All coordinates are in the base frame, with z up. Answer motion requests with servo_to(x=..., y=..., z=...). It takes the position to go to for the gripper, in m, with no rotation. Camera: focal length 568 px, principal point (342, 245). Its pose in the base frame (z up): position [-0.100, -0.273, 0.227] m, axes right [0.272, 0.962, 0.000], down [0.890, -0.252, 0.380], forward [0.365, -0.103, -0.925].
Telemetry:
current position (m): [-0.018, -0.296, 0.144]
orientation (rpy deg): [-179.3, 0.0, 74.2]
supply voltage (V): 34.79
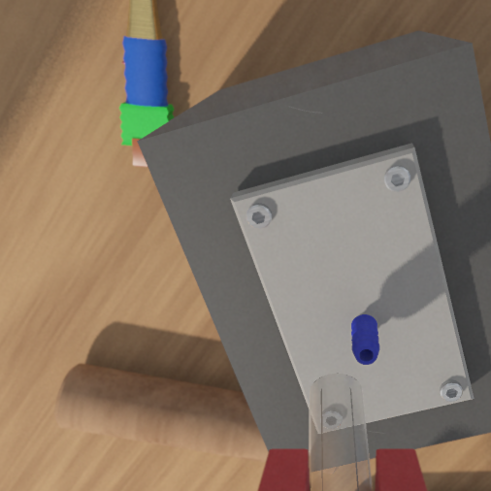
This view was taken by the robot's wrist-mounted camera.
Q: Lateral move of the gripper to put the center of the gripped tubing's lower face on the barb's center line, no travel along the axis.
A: servo_to(x=-0.024, y=-0.287, z=0.144)
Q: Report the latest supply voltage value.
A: 34.79 V
